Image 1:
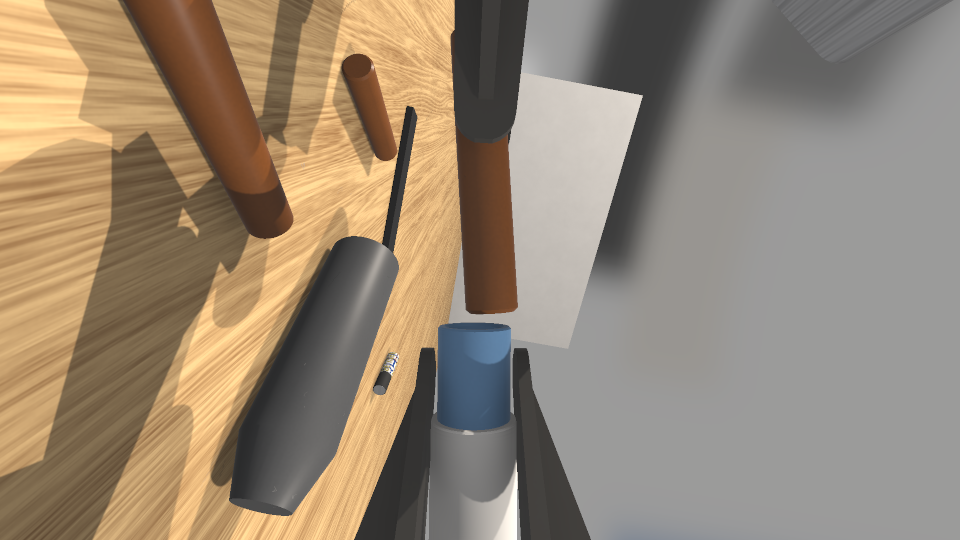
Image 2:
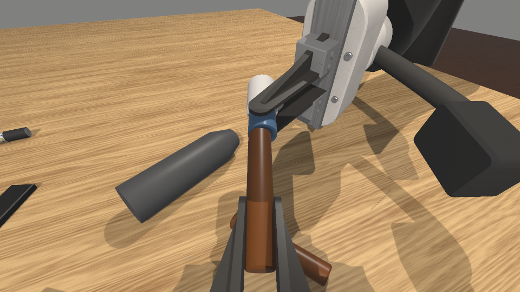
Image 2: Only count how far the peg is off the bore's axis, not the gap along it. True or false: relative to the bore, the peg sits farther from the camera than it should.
False
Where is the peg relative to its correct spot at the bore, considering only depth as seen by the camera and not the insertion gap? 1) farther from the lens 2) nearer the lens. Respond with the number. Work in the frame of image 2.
2
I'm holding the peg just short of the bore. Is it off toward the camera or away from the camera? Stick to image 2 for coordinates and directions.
It's off toward the camera.
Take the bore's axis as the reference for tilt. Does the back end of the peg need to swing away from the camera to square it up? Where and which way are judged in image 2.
No
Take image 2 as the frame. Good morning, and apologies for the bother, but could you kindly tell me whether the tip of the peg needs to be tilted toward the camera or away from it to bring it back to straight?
Away
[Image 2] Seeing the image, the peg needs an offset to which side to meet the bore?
The right
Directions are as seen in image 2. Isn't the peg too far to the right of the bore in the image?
No
